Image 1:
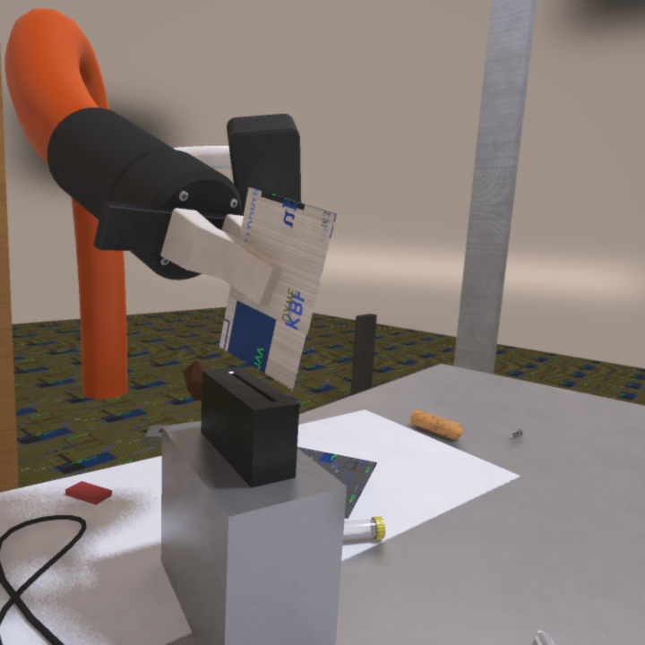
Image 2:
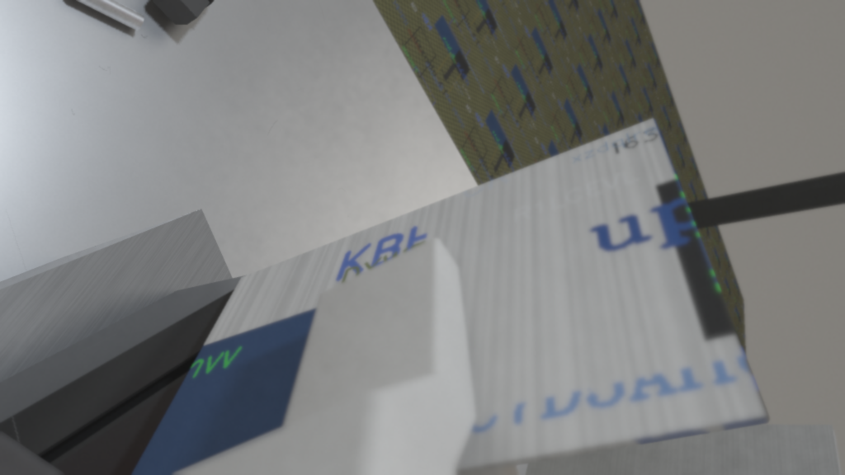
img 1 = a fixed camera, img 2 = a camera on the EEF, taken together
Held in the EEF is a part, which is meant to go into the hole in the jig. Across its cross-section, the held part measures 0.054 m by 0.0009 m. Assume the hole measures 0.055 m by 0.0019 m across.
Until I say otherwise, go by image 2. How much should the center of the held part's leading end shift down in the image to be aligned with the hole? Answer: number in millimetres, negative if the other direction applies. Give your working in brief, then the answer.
Tip at (186, 380), hole at (153, 390)
Gap along the axis ≈ 9.8 mm
Pushed straight in, it lands at (156, 382)
Its miss has a component of 7.7 px up in the image
Scale that way ≈ 5.52 px/mm
Offset = 7.7 / 5.52 = 1.4 mm
So: 1.4

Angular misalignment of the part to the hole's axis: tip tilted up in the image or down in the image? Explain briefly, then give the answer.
Tip at (186, 380)
50 mm back along its center line: (430, 305)
If it were straight, that would be at (407, 366)
The difference has a component of 63.0 px up in the image
At about 7.44 px/mm, that's 63.0 / 7.44 = 8.5 mm
Its rear end leans asin(8.5 / 50) = 10° that way, so its tip points down in the image
So: down

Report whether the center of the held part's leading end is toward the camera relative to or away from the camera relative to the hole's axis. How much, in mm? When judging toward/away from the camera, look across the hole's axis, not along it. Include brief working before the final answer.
Image 2: tip at (186, 380), hole at (153, 390)
Image 1: tip at (254, 367), hole at (251, 385)
Let g be the gap along the axis, d the offset away from image 2's camera, and s the offset downward in image 2
s ≈ -1.4 mm
In image 2 it looks 5.3 mm out along the axis: 0.49 g + 0.87 d + 0.01 s = 5.3
In image 1 it looks 9.2 mm out along the axis: 0.96 g - 0.28 d + 0.03 s = 9.2
Solving: g = 9.8 mm, d = 0.6 mm
So: 0.6 mm away

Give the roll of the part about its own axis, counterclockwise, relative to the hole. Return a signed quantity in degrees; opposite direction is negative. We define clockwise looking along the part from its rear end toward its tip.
22

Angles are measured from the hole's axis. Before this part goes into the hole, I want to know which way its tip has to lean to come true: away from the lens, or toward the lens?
Away from the lens

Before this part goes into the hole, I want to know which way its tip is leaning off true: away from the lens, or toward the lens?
Toward the lens

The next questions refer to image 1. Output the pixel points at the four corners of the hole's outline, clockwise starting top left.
(230, 372), (233, 372), (276, 400), (272, 401)

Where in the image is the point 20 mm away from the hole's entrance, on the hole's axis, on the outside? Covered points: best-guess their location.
(252, 347)

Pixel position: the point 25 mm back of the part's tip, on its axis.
(264, 322)

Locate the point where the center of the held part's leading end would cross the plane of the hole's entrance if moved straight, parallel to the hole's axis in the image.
(253, 385)
